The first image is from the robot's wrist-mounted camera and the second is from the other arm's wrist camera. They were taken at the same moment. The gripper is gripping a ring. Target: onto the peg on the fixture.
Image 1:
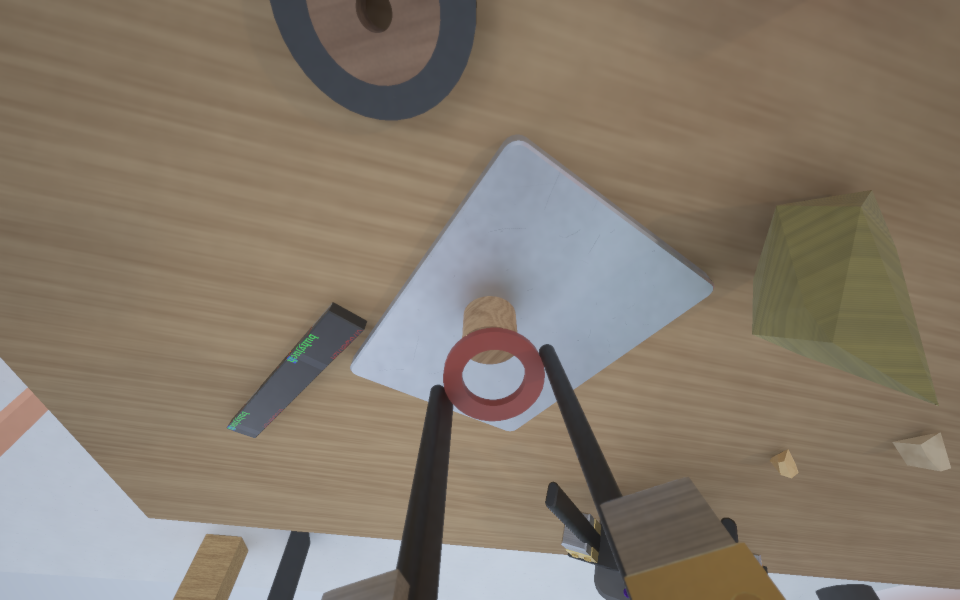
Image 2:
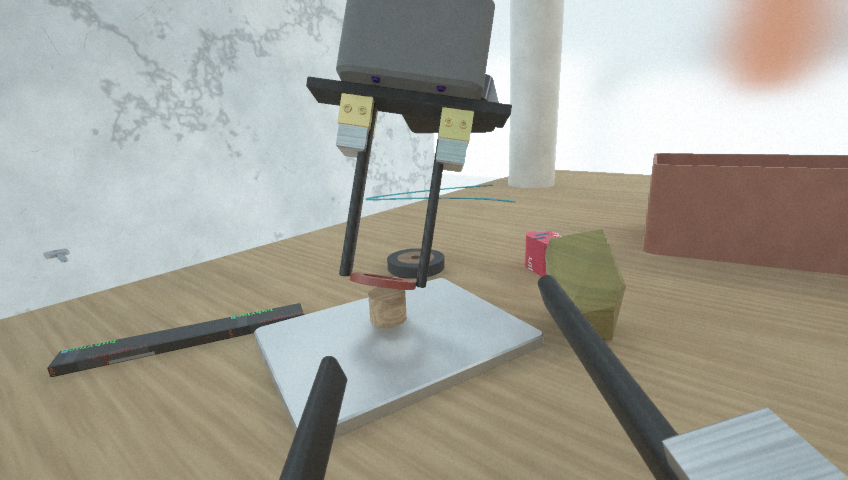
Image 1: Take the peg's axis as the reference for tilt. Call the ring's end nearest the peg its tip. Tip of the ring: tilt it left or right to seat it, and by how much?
Right by 2°
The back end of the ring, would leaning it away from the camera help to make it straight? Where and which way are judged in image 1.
Yes
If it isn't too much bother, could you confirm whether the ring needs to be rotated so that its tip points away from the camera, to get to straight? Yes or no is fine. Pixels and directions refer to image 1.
No
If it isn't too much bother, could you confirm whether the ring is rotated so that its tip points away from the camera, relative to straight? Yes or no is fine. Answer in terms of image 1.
Yes
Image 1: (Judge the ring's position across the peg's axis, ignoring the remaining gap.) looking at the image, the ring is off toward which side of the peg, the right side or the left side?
the right side
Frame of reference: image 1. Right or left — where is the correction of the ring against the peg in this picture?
Left
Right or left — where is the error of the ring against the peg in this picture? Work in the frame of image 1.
Right
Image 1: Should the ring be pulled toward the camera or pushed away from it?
pulled
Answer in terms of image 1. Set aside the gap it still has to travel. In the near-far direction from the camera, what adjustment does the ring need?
Move it nearer the camera.
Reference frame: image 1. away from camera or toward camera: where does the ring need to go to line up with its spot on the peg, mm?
toward camera, 6.0 mm
